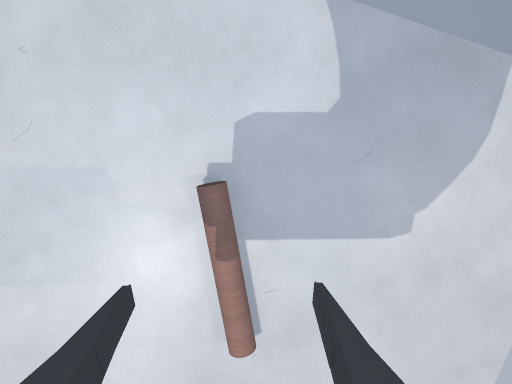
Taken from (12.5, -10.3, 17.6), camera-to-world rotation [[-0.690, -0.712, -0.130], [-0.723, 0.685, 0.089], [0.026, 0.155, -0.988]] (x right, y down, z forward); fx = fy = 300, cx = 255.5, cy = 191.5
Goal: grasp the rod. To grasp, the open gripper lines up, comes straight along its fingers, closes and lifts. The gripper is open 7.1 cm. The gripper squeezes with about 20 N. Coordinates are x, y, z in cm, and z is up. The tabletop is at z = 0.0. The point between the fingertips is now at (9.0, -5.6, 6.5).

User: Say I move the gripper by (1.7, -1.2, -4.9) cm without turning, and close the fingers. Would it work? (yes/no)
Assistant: no
